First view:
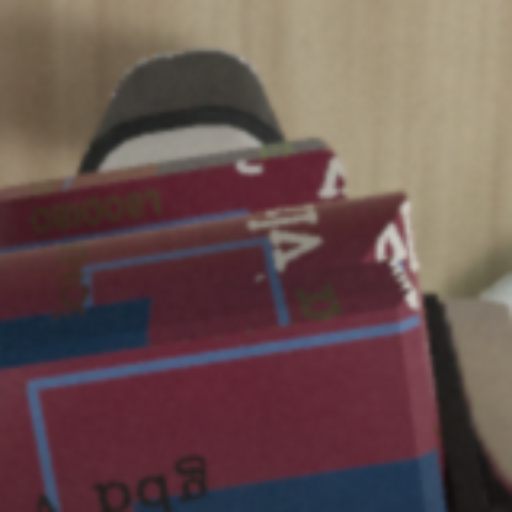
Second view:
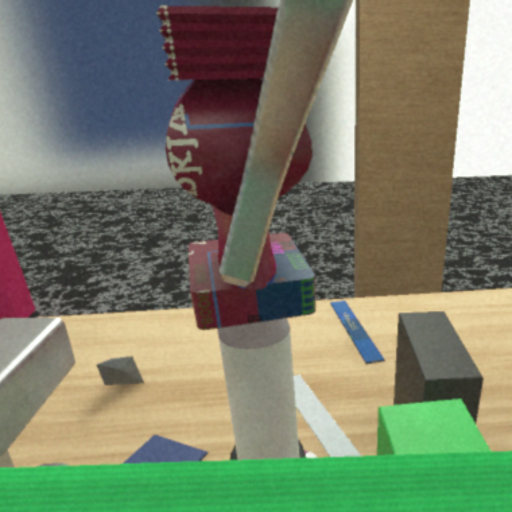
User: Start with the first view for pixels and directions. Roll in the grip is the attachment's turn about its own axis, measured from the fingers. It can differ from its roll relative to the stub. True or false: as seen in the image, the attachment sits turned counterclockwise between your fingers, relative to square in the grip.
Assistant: True
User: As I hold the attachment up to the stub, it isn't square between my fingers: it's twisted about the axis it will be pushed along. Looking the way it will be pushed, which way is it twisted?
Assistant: Counterclockwise
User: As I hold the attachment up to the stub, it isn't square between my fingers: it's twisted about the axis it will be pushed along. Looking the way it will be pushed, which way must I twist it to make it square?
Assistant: Clockwise
